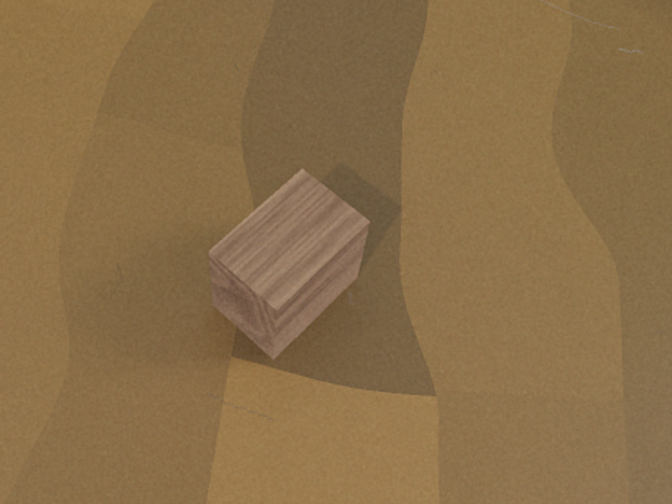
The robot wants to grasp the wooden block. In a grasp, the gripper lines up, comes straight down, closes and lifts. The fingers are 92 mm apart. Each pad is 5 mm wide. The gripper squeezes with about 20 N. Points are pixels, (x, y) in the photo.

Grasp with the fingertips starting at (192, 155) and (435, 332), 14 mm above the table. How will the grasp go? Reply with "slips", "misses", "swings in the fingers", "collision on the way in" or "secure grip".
secure grip
